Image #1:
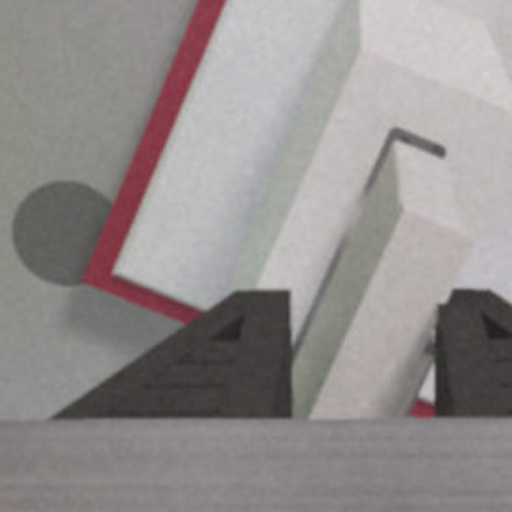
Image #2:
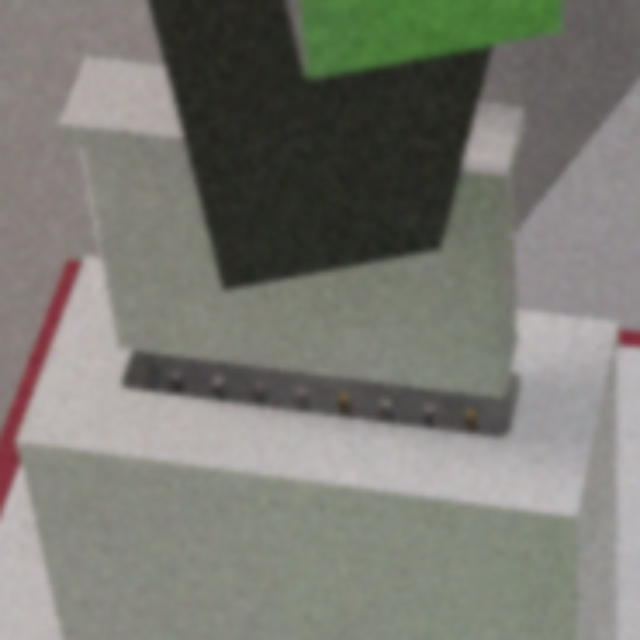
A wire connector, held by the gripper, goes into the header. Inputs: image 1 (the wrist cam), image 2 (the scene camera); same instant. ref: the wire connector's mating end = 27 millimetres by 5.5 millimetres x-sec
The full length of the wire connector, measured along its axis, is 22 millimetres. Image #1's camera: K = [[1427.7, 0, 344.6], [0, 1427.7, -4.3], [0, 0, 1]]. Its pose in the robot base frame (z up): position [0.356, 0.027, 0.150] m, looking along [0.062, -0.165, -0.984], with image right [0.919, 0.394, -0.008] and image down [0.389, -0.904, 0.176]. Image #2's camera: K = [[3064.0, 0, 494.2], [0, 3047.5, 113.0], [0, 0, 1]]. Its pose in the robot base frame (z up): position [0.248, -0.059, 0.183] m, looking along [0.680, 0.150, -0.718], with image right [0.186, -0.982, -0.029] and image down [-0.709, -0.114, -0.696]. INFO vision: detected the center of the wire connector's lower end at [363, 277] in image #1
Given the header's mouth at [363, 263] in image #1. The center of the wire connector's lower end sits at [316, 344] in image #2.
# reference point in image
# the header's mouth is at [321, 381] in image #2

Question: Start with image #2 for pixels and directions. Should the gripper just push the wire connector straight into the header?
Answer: Yes. It's lined up and straight, so push it straight in.
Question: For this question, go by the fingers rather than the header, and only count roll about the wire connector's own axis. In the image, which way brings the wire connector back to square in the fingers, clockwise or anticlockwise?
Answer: anticlockwise
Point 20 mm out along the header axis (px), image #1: [364, 350]
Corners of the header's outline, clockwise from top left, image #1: [392, 124], [448, 148], [335, 396], [280, 374]
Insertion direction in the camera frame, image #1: [0.01, -0.18, 0.98]
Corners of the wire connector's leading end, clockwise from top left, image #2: [135, 290], [519, 338], [504, 401], [114, 350]
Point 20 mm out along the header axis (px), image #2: [299, 184]
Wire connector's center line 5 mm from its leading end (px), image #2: [311, 296]
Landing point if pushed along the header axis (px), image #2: [320, 380]
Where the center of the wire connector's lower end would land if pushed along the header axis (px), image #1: [363, 262]
